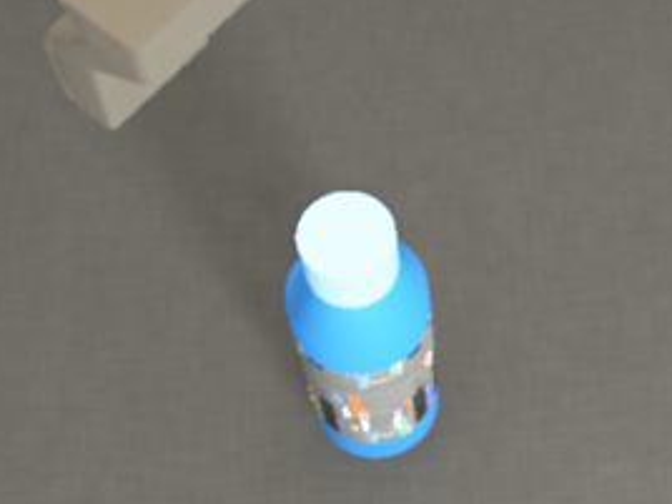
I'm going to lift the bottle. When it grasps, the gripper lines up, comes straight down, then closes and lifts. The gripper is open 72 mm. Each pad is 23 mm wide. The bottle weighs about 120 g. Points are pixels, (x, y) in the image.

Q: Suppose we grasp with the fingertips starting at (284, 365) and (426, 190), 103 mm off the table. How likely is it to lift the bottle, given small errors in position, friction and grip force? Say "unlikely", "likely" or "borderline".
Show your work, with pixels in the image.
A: Way in: clear.
The fingers overlap it by 26 mm from their tips.
Width at the pads: 31 mm
Once gripped, the pads press on it about 25° from head-on.
Weight: about 120 g
Center of mass: (365, 337), 1 mm horizontally from the middle of where it's gripped
The pads can hold that.
Answer: likely
